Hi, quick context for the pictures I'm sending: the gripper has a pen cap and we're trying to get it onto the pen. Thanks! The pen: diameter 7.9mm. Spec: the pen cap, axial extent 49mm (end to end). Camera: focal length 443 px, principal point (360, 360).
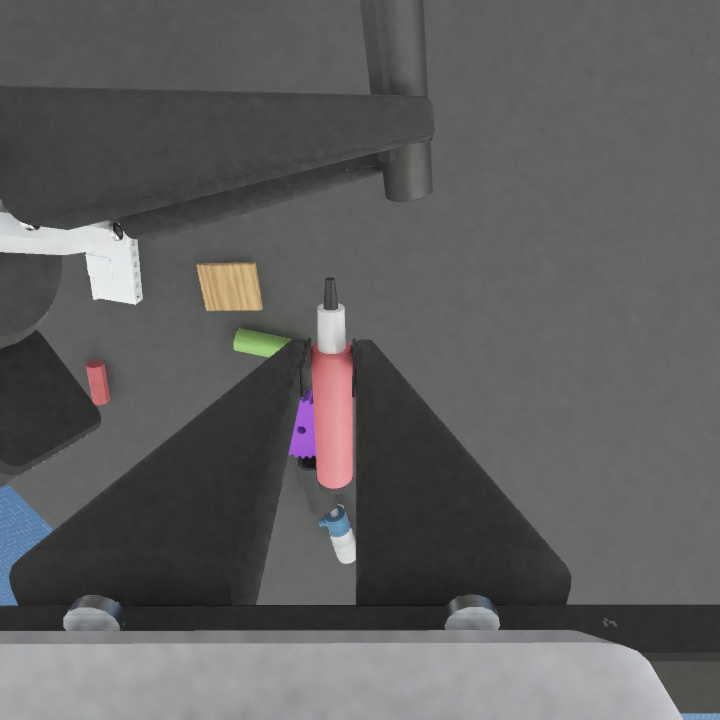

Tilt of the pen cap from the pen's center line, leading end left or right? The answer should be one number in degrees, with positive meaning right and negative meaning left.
9.0
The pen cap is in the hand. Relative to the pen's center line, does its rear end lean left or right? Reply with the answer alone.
left
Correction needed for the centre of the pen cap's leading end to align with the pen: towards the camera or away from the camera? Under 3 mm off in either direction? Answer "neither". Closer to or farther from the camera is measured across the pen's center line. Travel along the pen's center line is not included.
towards
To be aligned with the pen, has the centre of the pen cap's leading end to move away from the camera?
no
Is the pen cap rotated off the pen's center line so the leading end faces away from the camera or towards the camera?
away
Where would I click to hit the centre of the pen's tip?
(330, 278)
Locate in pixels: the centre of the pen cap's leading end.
(408, 194)
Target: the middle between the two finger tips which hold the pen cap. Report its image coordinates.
(425, 133)
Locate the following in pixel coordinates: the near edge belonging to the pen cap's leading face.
(410, 201)
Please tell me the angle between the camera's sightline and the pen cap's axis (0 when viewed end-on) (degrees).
73.1
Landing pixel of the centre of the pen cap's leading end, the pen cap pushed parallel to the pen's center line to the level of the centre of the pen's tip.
(404, 263)
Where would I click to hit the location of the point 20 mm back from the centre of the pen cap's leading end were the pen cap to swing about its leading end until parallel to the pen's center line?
(414, 104)
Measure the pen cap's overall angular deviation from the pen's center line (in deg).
11.2
